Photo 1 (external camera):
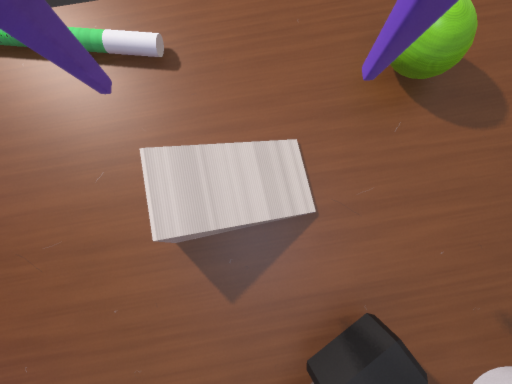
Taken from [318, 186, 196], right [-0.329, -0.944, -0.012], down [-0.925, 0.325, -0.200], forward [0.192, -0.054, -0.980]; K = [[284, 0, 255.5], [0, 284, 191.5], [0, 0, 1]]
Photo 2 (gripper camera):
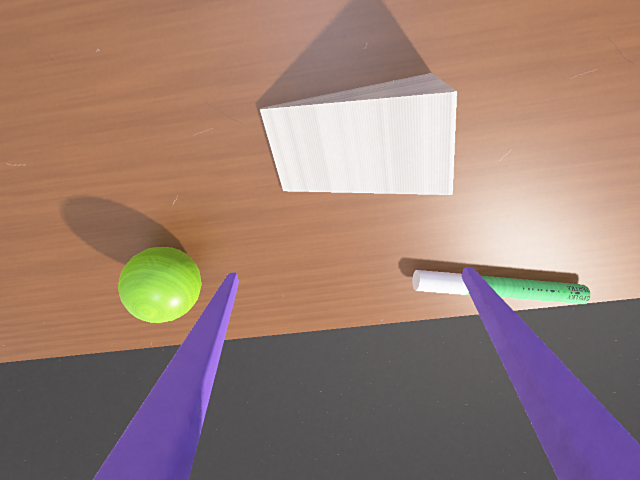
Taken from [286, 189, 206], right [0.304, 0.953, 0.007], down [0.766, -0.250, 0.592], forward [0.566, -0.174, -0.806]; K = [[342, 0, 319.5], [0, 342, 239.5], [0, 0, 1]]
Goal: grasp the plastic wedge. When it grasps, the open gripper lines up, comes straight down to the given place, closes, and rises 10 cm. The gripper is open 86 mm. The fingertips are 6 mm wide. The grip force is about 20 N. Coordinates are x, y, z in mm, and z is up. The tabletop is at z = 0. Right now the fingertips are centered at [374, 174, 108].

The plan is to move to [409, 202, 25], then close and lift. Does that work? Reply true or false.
false

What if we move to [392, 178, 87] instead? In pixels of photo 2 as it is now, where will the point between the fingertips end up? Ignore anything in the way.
[364, 268]

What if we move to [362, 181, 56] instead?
[347, 180]

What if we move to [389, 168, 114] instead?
[345, 314]

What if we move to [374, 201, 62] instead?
[395, 196]

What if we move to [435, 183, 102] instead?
[398, 349]

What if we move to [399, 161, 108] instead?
[334, 323]

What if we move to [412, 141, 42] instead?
[304, 258]

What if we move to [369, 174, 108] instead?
[346, 265]
